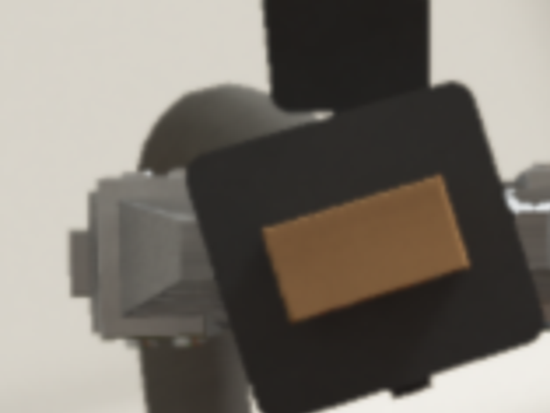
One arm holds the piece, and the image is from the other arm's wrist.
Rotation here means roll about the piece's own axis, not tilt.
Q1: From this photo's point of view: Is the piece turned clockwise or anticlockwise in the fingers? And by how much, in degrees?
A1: 15.7 degrees anticlockwise
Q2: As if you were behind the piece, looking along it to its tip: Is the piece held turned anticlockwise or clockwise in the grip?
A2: Clockwise
